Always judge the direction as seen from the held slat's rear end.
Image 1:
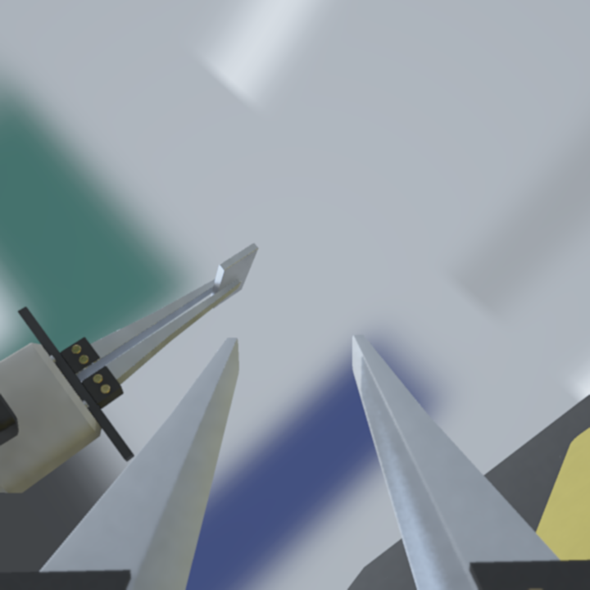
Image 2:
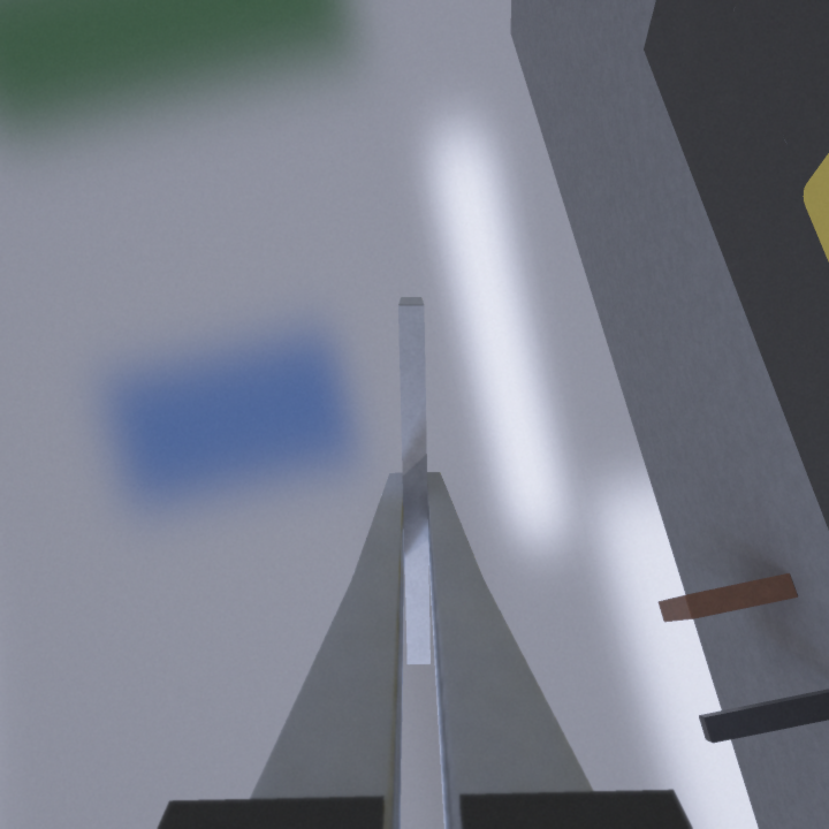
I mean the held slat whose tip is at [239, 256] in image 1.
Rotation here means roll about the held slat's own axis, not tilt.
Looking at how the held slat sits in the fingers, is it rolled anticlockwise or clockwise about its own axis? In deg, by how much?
0.0°
